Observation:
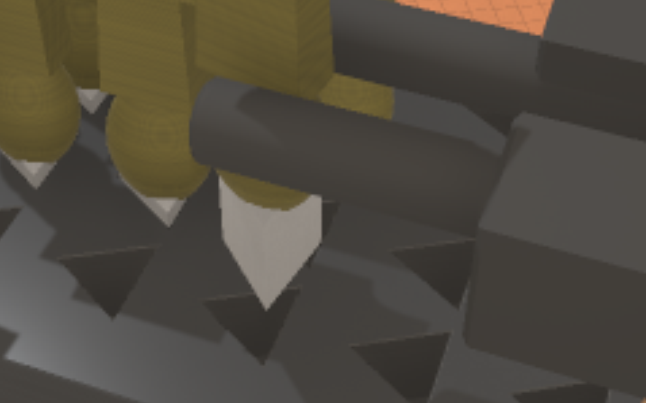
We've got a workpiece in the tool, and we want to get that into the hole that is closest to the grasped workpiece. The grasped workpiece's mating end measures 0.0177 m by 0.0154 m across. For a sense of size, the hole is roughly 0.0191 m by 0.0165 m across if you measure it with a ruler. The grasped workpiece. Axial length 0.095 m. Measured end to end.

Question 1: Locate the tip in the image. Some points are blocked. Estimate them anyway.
(270, 265)
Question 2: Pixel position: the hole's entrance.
(254, 316)
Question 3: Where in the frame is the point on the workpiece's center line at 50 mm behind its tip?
(264, 56)
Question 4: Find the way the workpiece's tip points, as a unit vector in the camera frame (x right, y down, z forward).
[-0.02, 0.76, 0.65]
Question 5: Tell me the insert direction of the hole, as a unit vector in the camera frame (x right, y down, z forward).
[-0.04, 0.78, 0.63]
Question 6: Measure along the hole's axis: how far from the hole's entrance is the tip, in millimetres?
16 mm
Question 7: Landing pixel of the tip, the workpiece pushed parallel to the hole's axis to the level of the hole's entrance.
(270, 321)
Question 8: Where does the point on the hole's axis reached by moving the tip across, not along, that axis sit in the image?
(253, 260)
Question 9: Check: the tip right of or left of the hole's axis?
right
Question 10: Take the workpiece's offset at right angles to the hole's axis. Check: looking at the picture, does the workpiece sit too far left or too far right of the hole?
Too far right
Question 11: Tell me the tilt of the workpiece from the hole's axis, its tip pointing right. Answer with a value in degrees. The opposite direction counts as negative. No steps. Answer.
1
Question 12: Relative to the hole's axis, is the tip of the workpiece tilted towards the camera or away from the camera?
away
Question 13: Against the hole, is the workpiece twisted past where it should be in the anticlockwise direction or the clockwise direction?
clockwise
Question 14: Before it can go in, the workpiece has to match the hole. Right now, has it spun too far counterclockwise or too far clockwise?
clockwise
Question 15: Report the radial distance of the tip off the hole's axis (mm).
3 mm
